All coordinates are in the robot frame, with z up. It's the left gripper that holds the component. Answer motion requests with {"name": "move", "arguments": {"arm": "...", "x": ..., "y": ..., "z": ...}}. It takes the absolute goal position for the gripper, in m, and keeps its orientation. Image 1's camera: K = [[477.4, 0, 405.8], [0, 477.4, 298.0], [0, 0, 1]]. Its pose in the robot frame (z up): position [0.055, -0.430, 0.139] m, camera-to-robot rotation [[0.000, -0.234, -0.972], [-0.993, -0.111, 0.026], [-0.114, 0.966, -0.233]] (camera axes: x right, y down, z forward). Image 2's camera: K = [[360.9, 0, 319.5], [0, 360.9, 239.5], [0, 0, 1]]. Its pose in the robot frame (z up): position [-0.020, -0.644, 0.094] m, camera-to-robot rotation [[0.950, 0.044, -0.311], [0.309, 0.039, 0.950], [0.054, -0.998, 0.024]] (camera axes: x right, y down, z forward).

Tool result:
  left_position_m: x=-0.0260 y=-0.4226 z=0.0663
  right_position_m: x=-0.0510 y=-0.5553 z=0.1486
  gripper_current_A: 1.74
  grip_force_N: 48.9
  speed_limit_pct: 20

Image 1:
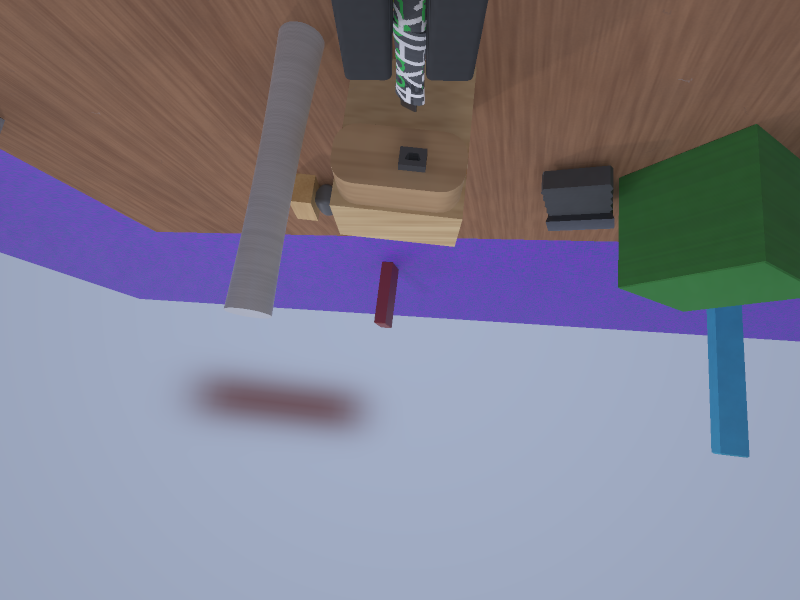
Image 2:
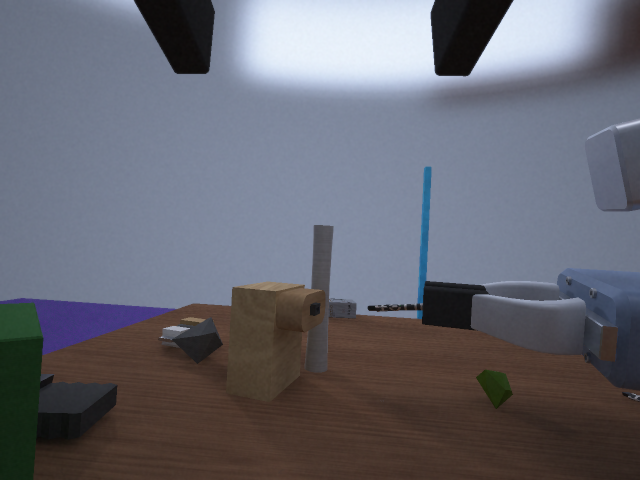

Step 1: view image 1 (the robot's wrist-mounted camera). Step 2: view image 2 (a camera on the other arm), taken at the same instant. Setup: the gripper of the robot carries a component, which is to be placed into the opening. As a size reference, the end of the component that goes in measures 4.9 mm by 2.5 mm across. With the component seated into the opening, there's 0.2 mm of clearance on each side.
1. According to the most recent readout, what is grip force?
48.9 N

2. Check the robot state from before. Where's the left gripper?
x=-0.0260 y=-0.4226 z=0.0663
